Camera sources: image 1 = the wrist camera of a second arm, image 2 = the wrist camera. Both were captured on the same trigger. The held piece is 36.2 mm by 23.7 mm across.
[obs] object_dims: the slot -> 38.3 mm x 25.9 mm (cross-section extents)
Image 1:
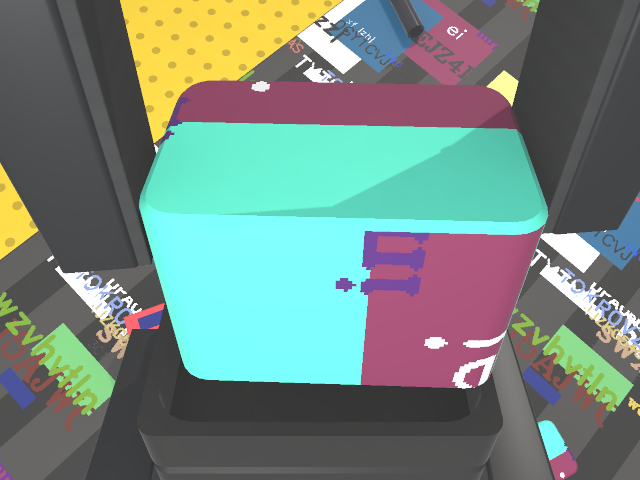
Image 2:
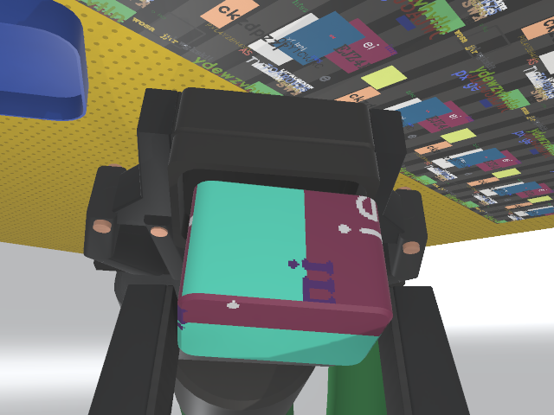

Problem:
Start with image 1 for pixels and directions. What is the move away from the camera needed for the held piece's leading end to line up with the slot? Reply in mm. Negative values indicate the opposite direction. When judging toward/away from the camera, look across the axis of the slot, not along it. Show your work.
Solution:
Image 1: leading end at (337, 306), slot at (319, 329)
Image 2: leading end at (280, 222), slot at (269, 215)
Let g be the gap along the axis, d the offset away from image 1's camera, and s the offset to the right in image 1
s ≈ 2.2 mm
In image 1 it looks 3.0 mm out along the axis: 0.6 g + 0.8 d - 0.02 s = 3.0
In image 2 it looks 1.5 mm out along the axis: 0.79 g - 0.61 d + 0.07 s = 1.5
Solving: g = 2.9 mm, d = 1.6 mm
Answer: -1.6
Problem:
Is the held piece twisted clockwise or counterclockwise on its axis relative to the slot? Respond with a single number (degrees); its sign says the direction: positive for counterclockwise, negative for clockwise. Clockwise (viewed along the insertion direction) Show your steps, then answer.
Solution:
Across its leading end, its midline runs from (202, 302) to (474, 310)
Matched to the slot, that would run from (201, 306) to (473, 306)
So it's rolled about 2° clockwise
Answer: -2
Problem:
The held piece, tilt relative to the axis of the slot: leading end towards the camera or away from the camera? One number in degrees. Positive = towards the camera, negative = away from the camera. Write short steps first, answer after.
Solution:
Leading end at (337, 306)
20 mm back along its center line: (341, 184)
If it were straight, that would be at (341, 184)
The difference has a component of 0.0 px away from the camera
At about 6.1 px/mm, that's 0.0 / 6.1 = 0.0 mm
Its tail end leans asin(0.0 / 20) = 0° that way
Answer: 0
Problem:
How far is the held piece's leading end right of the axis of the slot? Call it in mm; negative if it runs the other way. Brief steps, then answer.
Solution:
Leading end at (337, 306), slot at (319, 329)
Gap along the axis ≈ 2.9 mm
Pushed straight in, it lands at (337, 320)
Its miss has a component of 16.9 px right
Scale that way ≈ 7.69 px/mm
Offset = 16.9 / 7.69 = 2.2 mm
Answer: 2.2
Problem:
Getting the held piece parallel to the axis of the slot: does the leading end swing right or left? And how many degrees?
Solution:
0°
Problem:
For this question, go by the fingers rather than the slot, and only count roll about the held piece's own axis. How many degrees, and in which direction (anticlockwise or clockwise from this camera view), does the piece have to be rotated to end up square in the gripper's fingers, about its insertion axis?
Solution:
8°, anticlockwise
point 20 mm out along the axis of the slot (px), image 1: (319, 214)
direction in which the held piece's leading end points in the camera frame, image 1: [0.00, 0.71, 0.70]
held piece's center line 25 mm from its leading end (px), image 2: (279, 334)
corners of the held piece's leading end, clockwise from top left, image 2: (198, 178), (376, 197), (347, 259), (195, 245)
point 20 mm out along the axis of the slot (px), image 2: (267, 298)
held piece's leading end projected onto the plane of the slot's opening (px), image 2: (280, 211)
